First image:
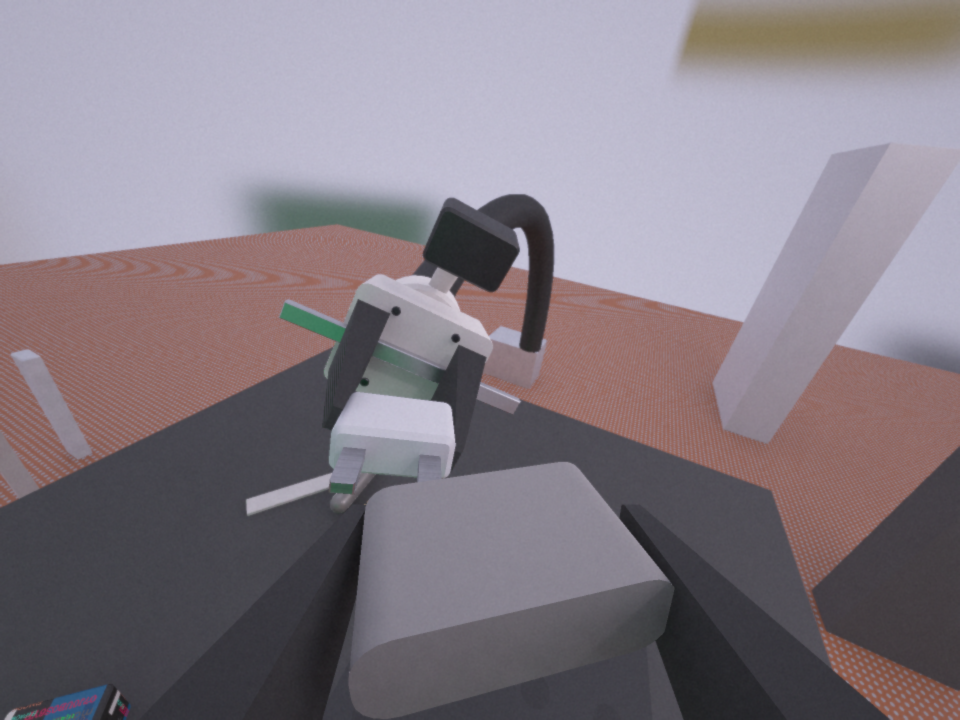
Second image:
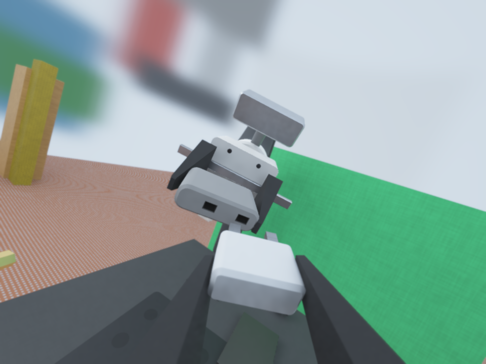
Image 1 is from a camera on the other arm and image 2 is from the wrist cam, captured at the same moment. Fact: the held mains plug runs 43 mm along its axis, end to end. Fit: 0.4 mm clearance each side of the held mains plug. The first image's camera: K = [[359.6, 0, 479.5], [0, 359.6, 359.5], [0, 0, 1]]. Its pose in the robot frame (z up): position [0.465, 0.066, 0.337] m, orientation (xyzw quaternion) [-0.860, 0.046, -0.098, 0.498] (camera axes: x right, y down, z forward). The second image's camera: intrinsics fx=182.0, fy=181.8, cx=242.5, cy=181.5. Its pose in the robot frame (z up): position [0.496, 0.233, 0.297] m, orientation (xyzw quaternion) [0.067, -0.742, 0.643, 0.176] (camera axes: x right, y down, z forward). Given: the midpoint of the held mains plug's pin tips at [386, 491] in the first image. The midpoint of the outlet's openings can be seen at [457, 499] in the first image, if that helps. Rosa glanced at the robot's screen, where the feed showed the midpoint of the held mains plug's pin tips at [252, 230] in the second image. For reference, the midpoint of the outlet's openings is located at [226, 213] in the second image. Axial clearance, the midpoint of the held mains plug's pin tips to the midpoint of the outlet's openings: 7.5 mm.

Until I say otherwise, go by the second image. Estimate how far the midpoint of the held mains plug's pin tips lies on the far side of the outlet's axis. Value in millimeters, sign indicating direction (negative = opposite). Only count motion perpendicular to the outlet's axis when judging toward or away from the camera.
9.3
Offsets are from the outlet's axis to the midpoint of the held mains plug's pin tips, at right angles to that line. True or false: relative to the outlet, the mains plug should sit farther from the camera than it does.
False
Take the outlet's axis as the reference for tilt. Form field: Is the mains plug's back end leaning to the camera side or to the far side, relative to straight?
The back end leans 3° to the camera side.
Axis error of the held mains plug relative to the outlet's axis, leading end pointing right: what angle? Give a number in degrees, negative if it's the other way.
5
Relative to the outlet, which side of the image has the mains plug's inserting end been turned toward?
Right
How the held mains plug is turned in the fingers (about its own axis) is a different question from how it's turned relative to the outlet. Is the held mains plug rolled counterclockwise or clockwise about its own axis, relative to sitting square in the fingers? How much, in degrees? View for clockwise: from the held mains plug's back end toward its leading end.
16° clockwise
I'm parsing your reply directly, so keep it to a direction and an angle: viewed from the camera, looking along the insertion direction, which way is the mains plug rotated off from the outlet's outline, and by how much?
counterclockwise 11°
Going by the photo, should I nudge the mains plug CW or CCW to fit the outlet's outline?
Nudge it 11° CW.
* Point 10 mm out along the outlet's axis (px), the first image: [451, 475]
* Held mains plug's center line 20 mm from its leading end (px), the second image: [253, 253]
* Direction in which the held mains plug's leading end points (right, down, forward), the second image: [0.01, -0.32, 0.95]
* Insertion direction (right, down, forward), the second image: [-0.08, -0.36, 0.93]
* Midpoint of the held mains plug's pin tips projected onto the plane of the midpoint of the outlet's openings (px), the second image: [250, 223]
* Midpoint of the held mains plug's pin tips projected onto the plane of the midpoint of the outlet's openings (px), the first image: [385, 512]
